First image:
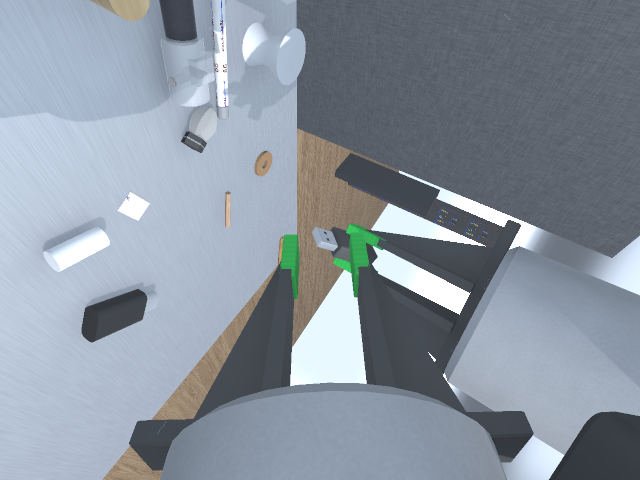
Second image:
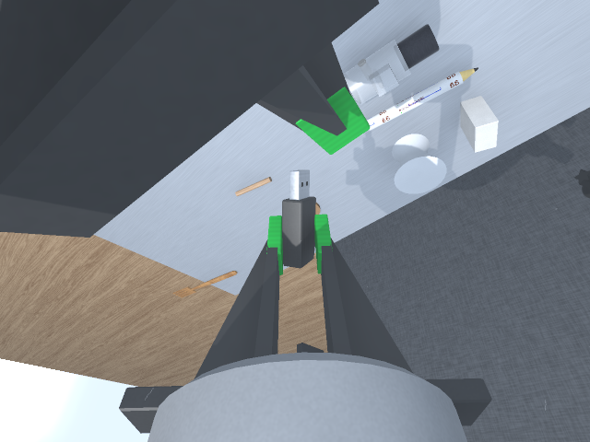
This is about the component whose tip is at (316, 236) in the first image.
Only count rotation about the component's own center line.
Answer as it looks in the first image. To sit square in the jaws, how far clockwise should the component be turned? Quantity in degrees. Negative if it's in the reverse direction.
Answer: -23.6

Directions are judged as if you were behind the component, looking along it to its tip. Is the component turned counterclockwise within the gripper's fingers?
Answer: Yes
